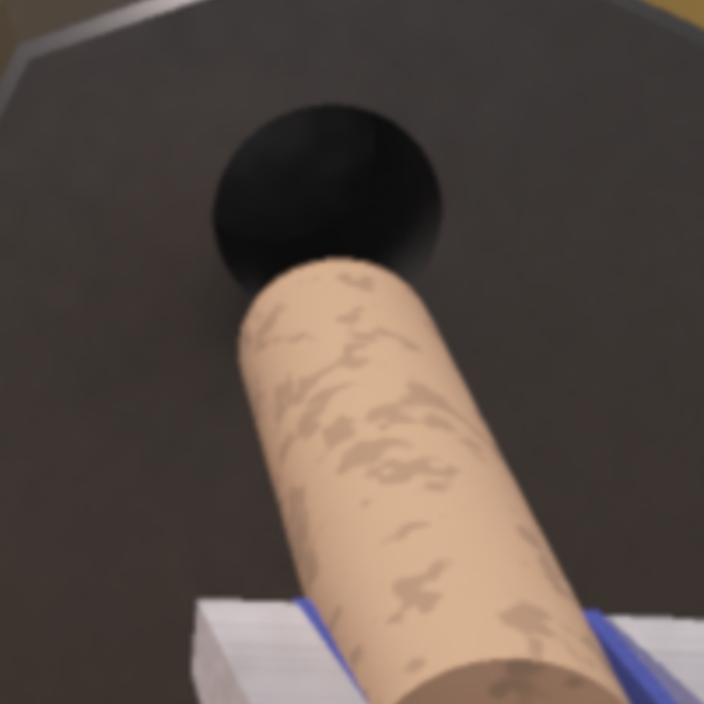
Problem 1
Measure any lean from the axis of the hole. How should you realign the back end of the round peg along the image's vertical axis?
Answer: Tilt it up
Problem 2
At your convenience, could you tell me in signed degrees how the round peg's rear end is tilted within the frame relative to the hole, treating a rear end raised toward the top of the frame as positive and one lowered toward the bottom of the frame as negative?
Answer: -4.6°
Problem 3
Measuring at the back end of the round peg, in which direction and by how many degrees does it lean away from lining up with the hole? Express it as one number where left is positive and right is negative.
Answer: +2.8°
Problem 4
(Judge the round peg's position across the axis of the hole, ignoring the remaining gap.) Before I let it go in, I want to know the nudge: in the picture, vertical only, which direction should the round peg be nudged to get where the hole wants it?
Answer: Up
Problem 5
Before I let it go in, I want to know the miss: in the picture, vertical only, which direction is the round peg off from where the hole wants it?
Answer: Down
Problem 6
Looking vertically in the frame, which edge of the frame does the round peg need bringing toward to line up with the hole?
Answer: The top edge
